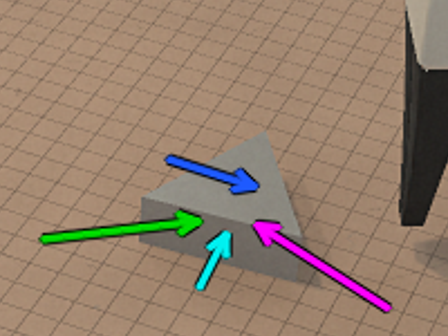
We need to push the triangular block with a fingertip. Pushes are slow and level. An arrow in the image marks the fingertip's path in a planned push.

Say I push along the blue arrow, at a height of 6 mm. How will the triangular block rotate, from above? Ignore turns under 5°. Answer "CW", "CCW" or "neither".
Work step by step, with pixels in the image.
The push goes from [169, 159] to [253, 186].
In the image, it goes mostly right.
The center of mass is at [234, 209]. Projected to the push's height, it's at [233, 218].
The push's line passes above the center of mass.
Pushing right, above the center of mass, turns it clockwise.
Answer: CW
